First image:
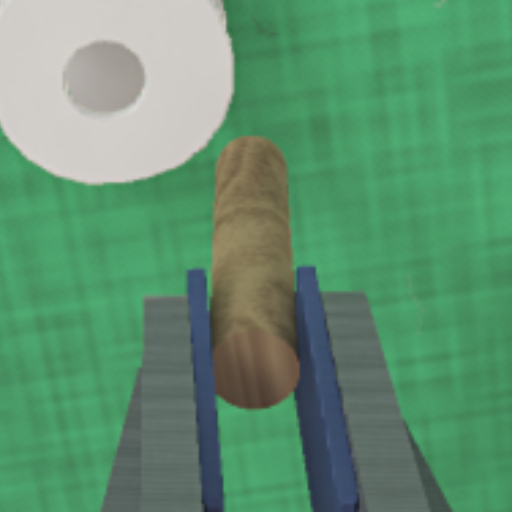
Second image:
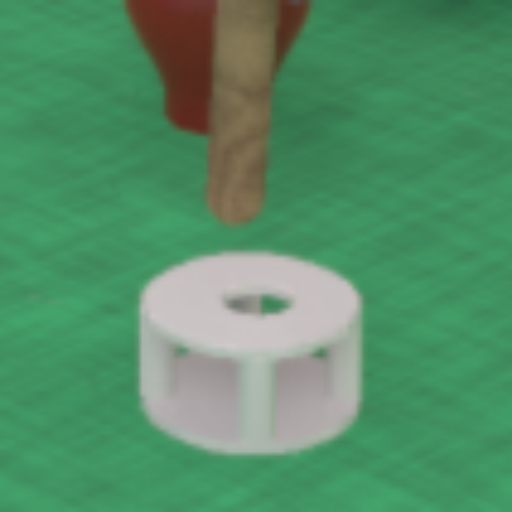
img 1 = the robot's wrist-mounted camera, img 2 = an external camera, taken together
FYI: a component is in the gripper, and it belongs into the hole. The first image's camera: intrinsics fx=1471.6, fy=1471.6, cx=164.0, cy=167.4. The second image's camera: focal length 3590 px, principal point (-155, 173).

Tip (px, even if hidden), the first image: (251, 156)
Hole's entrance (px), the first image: (105, 80)
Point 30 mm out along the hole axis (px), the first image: (100, 183)
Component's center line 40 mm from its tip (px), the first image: (253, 324)
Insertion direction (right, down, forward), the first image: [-0.02, -0.40, 0.92]
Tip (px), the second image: (233, 221)
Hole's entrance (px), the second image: (258, 298)
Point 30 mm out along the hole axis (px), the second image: (259, 98)
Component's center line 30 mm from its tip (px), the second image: (245, 30)
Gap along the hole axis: 2.7 mm
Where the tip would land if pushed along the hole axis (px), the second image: (233, 238)
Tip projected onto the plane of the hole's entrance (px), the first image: (249, 148)
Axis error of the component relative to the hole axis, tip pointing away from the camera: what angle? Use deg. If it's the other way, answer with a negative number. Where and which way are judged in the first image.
0
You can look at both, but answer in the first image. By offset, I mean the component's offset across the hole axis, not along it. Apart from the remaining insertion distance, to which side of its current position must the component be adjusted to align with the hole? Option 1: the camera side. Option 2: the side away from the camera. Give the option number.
1
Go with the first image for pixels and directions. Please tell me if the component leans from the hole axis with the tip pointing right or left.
Right
